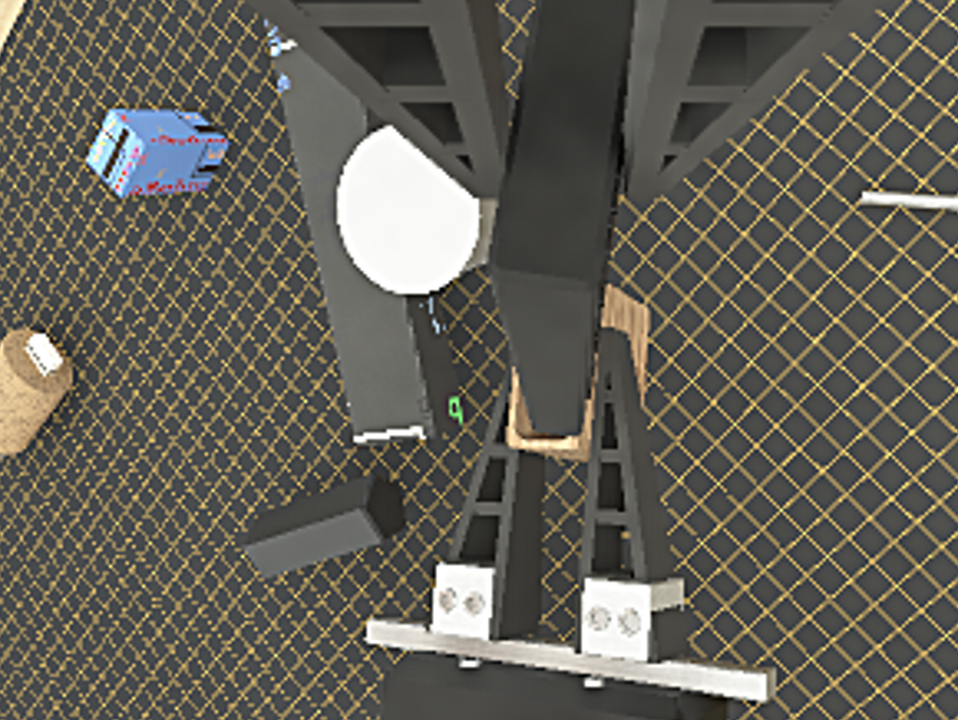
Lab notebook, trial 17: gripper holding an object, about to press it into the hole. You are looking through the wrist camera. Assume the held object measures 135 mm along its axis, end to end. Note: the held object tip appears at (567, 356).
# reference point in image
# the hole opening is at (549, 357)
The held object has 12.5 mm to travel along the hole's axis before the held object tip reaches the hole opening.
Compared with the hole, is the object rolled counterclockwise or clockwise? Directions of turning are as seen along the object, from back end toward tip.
Clockwise

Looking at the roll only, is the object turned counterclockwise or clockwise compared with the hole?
Clockwise

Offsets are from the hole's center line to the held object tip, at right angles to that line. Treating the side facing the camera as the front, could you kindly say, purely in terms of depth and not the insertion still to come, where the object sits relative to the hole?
In front of it

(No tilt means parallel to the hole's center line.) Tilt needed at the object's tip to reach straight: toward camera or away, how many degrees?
Toward, 24°

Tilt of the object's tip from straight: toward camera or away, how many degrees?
Away, 24°

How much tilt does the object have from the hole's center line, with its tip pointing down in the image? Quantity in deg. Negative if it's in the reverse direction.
10

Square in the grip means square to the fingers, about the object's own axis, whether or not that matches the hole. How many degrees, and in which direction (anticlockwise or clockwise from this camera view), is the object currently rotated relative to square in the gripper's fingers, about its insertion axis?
8°, clockwise

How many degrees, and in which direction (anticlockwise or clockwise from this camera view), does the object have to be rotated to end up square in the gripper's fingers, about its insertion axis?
8°, anticlockwise

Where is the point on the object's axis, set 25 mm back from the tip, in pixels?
(567, 334)

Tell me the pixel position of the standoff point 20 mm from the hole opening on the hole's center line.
(512, 341)

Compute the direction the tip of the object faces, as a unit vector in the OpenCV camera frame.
[-0.02, 0.34, 0.94]

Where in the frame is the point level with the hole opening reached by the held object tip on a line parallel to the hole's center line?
(588, 365)
